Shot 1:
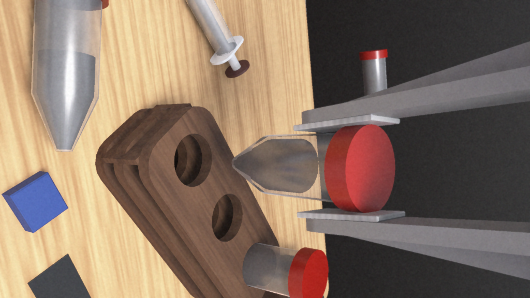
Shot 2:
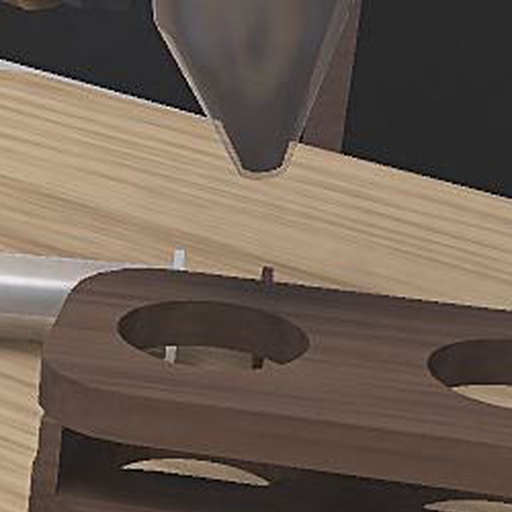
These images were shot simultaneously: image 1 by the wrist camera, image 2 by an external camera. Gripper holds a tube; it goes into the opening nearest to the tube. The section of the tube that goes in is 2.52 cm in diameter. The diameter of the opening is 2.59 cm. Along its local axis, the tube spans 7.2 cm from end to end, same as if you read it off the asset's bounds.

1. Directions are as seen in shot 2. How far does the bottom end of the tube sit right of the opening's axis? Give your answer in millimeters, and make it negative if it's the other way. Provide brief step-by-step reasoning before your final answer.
Leading end at (262, 169), opening at (212, 334)
Gap along the axis ≈ 22.5 mm
Pushed straight in, it lands at (242, 328)
Its miss has a component of 28.6 px right
Scale that way ≈ 7.46 px/mm
Offset = 28.6 / 7.46 = 3.8 mm
Answer: 3.8
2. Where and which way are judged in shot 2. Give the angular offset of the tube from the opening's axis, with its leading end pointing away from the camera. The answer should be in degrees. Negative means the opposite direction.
8
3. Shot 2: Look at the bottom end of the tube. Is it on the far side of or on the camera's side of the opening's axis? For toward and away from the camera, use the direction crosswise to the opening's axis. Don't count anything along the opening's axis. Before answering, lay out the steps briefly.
Shot 2: leading end at (262, 169), opening at (212, 334)
Shot 1: leading end at (237, 163), opening at (194, 160)
Let g be the gap along the axis, d the offset away from shot 2's camera, and s the offset to the right in shot 2
s ≈ 3.8 mm
In shot 2 it looks 22.2 mm out along the axis: 0.94 g + 0.35 d = 22.2
In shot 1 it looks 0.1 mm across the axis (down is positive): -0.74 d + 0.67 s = 0.1
Solving: g = 22.4 mm, d = 3.3 mm
Answer: far side
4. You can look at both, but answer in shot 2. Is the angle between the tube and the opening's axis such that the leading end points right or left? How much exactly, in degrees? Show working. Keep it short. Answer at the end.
Leading end at (262, 169)
20 mm back along its center line: (254, 26)
If it were straight, that would be at (281, 20)
The difference has a component of 26.1 px left
At about 7.9 px/mm, that's 26.1 / 7.9 = 3.3 mm
Its back end leans asin(3.3 / 20) = 9° that way, so its leading end points right
Answer: 9° right
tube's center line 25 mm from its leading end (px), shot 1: (274, 164)
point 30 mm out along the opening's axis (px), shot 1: (243, 163)
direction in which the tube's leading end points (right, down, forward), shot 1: [-0.69, 0.00, 0.73]
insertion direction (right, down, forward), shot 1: [-0.82, -0.03, 0.57]
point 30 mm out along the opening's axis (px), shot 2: (239, 118)
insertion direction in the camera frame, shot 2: [-0.03, 0.89, 0.45]
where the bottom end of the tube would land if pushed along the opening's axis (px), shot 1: (201, 160)
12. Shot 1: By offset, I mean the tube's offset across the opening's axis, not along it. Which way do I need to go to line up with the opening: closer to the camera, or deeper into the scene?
Closer to the camera.
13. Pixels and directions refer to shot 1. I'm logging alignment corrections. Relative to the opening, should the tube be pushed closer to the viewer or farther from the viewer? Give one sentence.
It should be pushed closer to the viewer.
